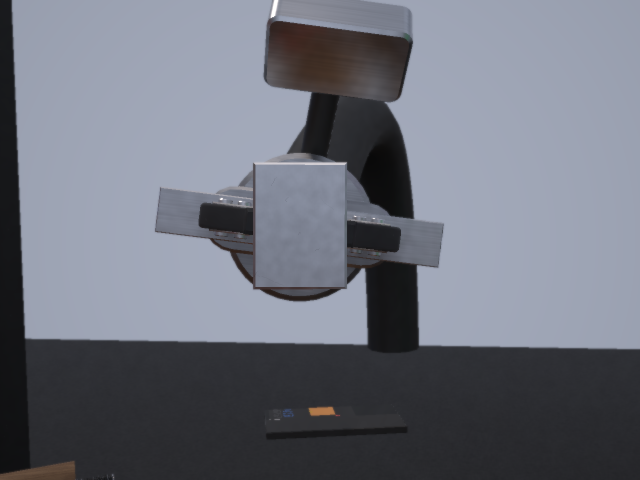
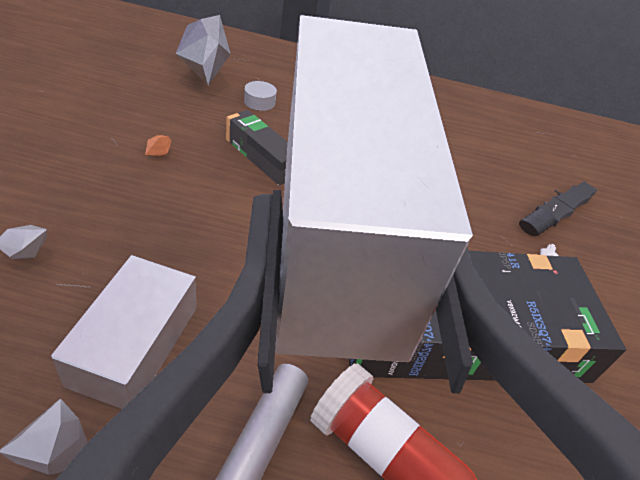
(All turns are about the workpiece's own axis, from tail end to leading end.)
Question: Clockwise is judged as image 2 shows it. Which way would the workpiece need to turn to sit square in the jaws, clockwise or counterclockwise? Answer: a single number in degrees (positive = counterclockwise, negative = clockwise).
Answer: +7.2
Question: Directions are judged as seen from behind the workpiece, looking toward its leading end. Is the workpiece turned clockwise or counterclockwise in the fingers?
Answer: Clockwise
